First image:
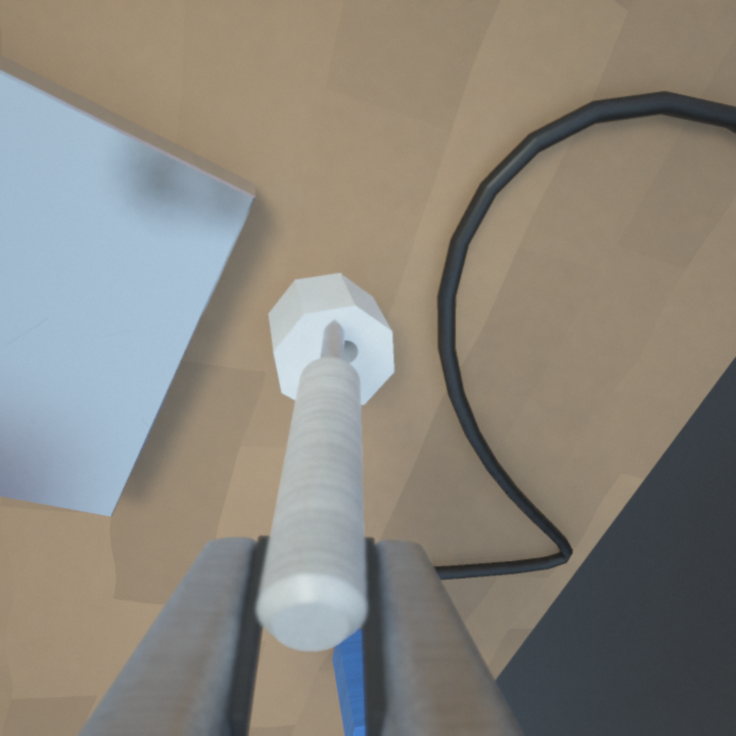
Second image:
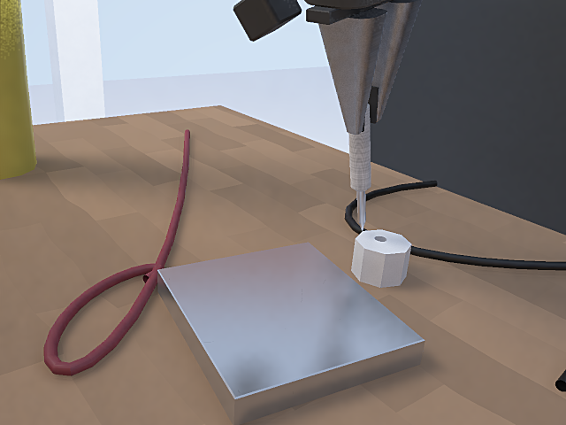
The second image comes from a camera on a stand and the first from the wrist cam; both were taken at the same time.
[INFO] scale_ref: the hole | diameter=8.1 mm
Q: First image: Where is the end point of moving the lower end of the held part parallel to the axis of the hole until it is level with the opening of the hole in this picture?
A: (332, 314)

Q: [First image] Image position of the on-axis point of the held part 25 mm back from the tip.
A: (331, 364)

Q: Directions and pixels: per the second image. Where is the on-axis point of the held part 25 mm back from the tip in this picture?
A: (361, 197)

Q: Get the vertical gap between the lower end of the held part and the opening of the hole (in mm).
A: 3.6

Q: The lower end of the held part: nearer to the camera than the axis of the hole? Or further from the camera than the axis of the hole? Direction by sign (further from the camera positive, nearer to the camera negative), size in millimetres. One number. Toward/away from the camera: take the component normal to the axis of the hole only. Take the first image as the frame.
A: -12.8

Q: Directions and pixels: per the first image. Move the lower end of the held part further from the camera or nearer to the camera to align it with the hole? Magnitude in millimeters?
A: 12.8 mm further

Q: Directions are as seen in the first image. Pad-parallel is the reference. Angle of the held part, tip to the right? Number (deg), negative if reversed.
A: 1

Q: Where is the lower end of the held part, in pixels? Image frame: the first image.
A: (334, 320)

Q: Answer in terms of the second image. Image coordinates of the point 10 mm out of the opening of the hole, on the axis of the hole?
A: (382, 225)

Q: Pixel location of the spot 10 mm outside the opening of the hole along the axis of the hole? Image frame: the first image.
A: (351, 371)

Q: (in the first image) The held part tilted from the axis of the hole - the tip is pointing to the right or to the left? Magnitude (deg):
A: 10 degrees right

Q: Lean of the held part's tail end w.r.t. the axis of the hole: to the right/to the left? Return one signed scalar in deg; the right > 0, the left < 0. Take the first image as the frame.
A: -10

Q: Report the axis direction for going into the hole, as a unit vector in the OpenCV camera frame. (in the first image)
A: [-0.22, -0.52, 0.83]

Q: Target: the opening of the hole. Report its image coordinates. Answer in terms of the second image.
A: (380, 238)

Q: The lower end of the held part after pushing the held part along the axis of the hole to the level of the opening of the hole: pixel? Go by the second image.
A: (361, 235)

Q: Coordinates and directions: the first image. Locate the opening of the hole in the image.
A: (344, 352)

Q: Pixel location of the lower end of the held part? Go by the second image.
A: (362, 230)

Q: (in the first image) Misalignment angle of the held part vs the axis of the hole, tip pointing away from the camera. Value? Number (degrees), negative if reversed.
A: 7

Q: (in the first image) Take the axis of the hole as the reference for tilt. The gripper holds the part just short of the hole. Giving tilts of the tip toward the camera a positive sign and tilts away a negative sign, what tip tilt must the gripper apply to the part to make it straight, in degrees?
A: +7°
